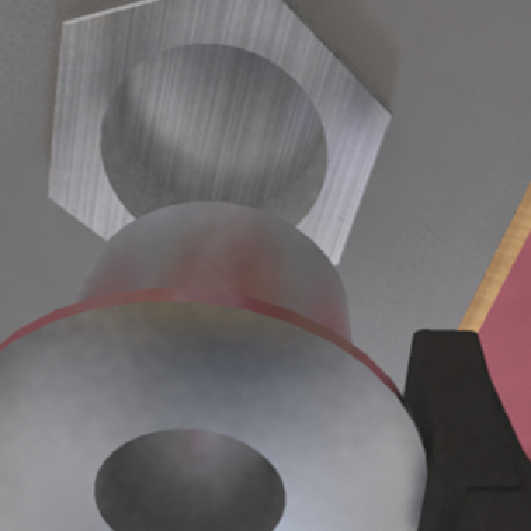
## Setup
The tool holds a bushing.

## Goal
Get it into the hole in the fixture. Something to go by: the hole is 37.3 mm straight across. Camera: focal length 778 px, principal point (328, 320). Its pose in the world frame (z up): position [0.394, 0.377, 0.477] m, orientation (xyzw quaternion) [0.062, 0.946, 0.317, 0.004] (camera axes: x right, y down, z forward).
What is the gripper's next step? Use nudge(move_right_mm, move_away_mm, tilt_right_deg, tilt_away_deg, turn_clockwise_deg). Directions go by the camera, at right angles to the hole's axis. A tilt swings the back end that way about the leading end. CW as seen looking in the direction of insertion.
nudge(-4.2, -7.0, 0, 2, 0)
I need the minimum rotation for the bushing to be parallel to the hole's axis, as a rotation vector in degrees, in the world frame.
[-2, 0, 0]
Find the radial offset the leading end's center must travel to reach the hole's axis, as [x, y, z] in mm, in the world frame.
[1.6, -8.0, 0.0]
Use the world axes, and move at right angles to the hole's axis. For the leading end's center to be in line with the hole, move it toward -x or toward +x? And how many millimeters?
1.6 mm +x
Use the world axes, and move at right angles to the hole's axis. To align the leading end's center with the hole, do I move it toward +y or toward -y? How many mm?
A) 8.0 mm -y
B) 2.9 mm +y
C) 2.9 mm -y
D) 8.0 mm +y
A
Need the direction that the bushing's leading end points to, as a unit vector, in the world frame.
[0.01, 0.04, -1.00]
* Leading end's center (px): (217, 321)
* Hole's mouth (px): (215, 157)
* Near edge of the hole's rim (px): (232, 46)
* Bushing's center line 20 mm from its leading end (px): (202, 422)
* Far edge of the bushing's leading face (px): (199, 419)
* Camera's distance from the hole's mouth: 13.3 cm
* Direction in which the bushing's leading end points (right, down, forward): [-0.03, -0.57, 0.82]
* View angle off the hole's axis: 25.8°
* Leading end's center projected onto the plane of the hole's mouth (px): (234, 198)
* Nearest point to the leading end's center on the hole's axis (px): (192, 274)
